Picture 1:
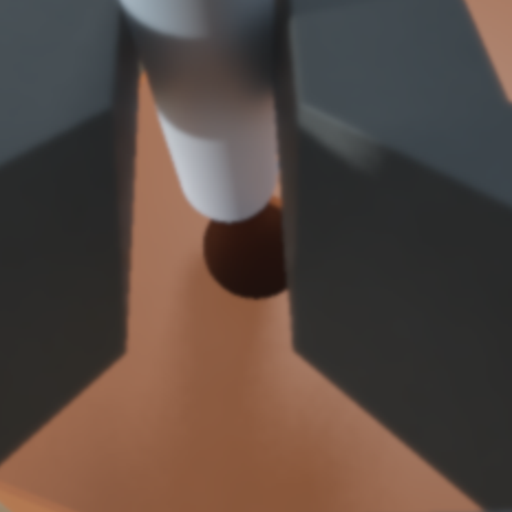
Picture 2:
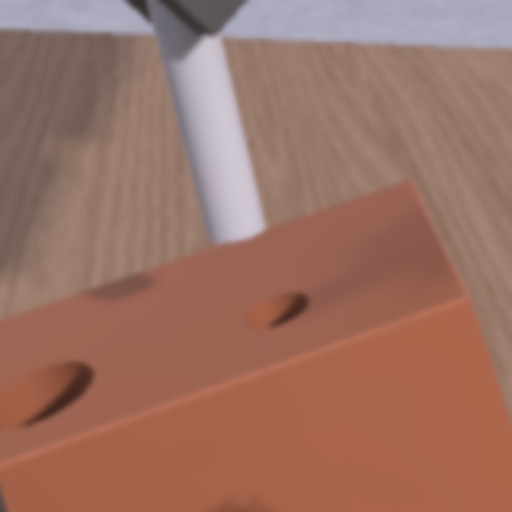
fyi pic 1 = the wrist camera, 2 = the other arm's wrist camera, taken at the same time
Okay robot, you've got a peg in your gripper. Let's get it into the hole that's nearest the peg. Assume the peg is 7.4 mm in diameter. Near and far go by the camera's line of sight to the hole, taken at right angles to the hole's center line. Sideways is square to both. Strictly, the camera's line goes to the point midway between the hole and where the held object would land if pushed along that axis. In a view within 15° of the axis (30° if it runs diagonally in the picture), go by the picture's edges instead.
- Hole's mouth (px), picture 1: [256, 245]
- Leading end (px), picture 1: [228, 171]
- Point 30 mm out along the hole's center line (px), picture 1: [231, 98]
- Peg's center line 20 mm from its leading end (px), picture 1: [217, 106]
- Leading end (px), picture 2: [236, 232]
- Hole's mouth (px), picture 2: [277, 310]
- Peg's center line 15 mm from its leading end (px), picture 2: [208, 119]
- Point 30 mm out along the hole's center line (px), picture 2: [192, 107]
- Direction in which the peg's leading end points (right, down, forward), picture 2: [0.13, 0.91, 0.40]
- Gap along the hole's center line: 13.3 mm
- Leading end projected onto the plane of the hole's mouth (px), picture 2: [272, 318]
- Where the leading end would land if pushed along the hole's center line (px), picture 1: [239, 229]
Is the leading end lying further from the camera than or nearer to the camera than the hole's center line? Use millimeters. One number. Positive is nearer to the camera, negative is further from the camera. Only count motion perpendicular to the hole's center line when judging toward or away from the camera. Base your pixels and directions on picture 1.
-1.6
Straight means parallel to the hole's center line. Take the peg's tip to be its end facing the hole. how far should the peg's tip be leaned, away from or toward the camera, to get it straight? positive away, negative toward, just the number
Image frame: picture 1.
-9°
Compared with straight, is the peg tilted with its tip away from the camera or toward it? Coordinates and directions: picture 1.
It's tilted with its tip away from the camera.
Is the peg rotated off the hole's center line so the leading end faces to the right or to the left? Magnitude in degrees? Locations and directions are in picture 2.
8° left
